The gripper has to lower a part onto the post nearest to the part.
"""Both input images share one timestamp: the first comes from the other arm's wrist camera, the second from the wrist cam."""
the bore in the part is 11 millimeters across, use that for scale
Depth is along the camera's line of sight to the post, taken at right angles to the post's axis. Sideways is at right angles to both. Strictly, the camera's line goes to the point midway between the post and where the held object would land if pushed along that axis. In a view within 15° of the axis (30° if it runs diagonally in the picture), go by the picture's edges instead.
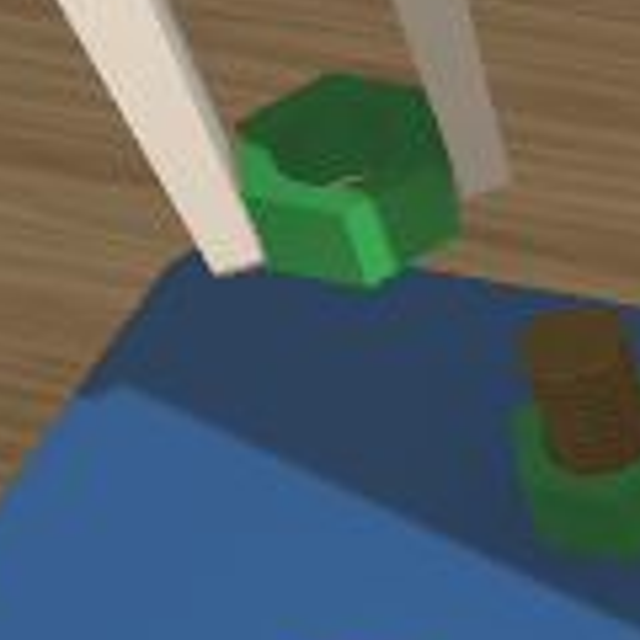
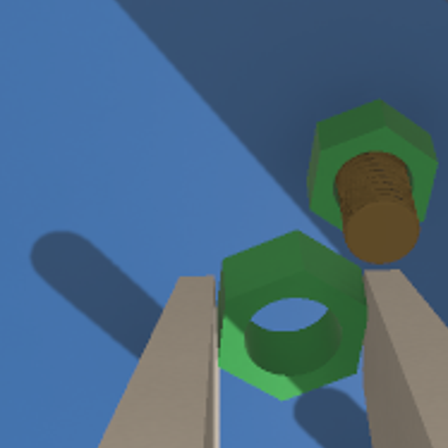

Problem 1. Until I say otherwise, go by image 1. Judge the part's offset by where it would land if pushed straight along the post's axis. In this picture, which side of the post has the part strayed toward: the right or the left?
It has strayed toward the left.

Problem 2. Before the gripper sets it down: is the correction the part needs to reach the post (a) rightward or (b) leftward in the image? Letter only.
a

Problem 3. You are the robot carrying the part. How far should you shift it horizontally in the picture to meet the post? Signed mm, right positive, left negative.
+13.0 mm
